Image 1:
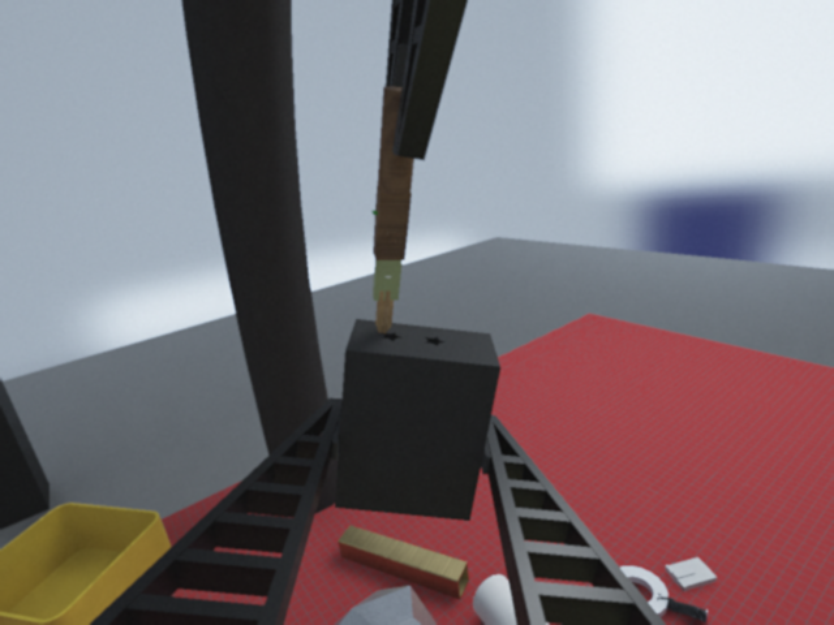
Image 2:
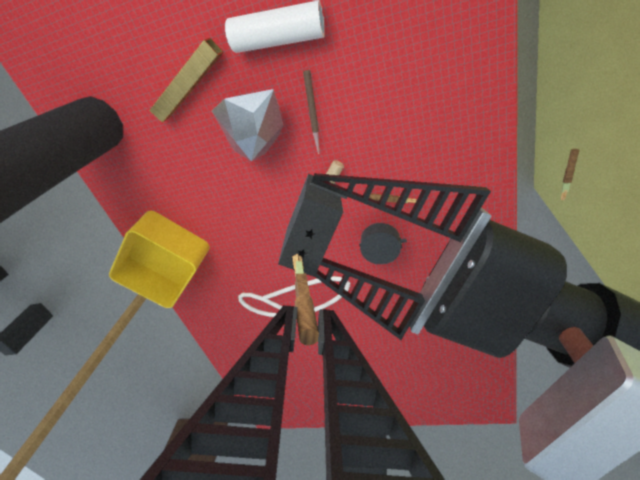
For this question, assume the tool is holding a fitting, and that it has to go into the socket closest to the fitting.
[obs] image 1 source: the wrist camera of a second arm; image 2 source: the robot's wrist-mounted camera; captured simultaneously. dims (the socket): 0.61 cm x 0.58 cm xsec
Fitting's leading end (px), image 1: (382,331)
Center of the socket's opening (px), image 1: (390,336)
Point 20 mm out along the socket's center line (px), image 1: (397,271)
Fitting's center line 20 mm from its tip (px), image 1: (387,270)
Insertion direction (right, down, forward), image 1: [-0.11, 0.92, 0.37]
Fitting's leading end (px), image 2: (296,256)
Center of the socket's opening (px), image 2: (302,253)
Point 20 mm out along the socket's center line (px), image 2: (299,270)
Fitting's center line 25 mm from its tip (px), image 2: (300,281)
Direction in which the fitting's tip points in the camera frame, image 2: [-0.13, -0.45, 0.88]
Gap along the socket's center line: 0.4 mm
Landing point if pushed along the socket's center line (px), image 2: (296,256)
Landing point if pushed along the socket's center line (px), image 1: (382,332)

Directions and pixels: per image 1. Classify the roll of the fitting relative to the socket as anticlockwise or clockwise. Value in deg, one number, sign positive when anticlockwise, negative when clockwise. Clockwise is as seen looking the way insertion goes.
16

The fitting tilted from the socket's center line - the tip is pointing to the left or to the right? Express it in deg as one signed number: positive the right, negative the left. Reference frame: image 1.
1

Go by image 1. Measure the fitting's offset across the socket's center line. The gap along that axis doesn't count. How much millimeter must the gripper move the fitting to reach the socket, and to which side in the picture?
2.5 mm to the right

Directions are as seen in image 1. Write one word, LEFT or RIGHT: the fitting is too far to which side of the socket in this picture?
LEFT

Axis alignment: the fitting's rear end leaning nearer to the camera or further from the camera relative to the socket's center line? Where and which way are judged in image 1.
Nearer

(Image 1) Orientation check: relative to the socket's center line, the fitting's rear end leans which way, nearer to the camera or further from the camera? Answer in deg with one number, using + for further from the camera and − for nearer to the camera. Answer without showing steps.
-9

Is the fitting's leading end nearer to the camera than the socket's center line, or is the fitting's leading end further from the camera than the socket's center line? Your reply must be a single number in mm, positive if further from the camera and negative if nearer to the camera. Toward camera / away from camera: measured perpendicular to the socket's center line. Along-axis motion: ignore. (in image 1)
2.3

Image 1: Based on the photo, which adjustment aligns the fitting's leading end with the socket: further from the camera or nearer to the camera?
Nearer
